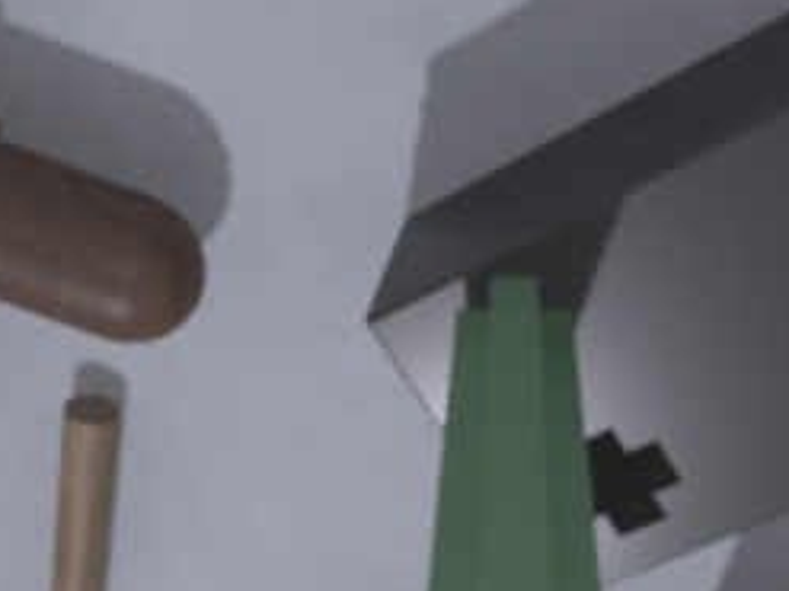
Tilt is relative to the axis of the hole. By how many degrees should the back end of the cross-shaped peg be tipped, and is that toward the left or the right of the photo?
5°, toward the left.
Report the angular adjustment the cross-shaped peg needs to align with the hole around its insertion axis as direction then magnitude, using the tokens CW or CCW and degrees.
CCW 30
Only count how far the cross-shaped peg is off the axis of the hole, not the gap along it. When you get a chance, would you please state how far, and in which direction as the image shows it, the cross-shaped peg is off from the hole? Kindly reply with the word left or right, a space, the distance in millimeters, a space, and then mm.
left 15.6 mm
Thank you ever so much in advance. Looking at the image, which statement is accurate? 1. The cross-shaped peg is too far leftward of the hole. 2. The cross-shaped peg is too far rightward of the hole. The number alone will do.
1
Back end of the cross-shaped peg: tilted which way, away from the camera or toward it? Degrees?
Toward the camera, 7°
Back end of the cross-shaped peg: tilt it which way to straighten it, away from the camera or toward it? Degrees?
Away from the camera, 7°
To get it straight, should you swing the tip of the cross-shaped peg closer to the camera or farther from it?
closer
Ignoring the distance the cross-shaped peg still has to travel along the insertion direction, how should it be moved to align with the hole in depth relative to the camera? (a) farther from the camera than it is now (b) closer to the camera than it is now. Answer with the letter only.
a
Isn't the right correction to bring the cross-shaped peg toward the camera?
No
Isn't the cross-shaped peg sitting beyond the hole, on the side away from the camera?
No
